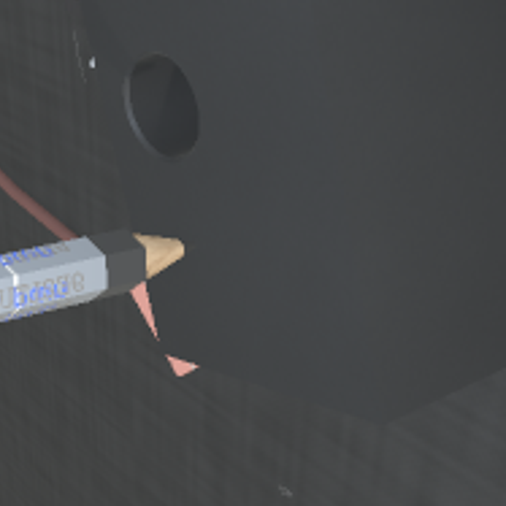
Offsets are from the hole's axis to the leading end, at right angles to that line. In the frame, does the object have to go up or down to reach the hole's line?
It has to go up in the frame.
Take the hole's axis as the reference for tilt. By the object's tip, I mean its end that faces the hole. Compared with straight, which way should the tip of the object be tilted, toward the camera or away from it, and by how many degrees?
Toward the camera, 7°
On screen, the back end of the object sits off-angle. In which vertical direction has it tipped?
Up
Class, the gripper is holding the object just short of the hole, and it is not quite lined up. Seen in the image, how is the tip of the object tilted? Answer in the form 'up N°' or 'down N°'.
down 9°
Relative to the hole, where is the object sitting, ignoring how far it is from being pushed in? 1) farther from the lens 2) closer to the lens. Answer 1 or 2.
2
